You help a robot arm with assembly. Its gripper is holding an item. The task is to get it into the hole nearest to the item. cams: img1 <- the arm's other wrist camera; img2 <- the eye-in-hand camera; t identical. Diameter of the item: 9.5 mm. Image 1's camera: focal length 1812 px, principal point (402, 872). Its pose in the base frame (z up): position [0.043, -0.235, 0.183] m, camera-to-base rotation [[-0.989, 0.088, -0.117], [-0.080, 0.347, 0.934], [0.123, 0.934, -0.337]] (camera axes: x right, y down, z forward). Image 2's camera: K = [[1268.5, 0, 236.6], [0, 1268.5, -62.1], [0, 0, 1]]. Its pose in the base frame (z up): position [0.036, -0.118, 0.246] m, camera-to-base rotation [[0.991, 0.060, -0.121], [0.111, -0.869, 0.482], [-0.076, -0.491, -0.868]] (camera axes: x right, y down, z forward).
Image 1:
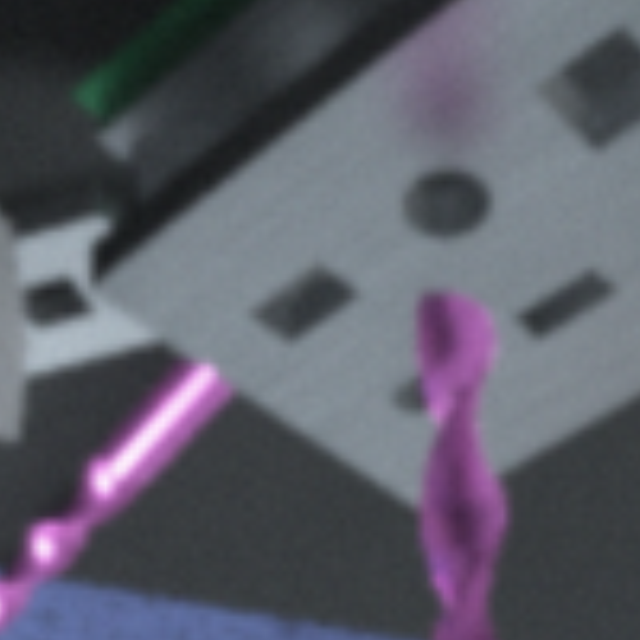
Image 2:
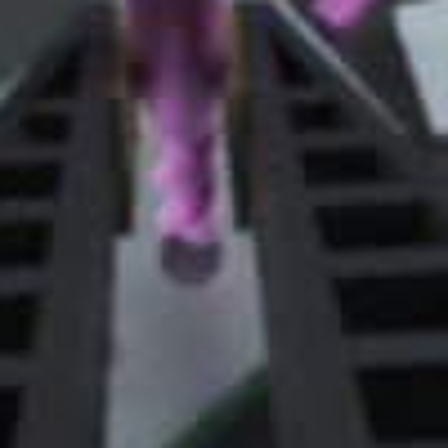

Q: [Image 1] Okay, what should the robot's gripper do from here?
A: Tilt the item's rear end 3° towards the camera, pivoting on its leading end. Shift the item 2.0 mm towards the camera. Then guide it straight in.
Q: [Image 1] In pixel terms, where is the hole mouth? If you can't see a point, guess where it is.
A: (446, 204)
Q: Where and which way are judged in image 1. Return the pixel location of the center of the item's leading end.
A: (454, 307)
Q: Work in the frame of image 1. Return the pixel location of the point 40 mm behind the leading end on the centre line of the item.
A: (467, 604)
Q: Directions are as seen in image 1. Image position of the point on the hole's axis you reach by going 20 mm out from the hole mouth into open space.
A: (454, 334)
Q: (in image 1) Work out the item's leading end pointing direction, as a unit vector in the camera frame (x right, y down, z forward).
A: [-0.02, -0.92, 0.39]
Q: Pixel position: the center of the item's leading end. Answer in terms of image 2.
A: (187, 225)
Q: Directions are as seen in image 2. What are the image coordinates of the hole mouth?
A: (190, 253)
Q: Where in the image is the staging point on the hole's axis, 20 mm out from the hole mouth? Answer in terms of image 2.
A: (187, 231)
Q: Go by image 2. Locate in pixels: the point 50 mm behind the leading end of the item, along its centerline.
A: (181, 127)
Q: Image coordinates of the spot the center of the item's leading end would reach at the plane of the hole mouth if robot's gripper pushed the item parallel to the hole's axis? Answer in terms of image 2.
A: (189, 241)
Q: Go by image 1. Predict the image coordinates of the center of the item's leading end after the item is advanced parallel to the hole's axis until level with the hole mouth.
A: (449, 217)
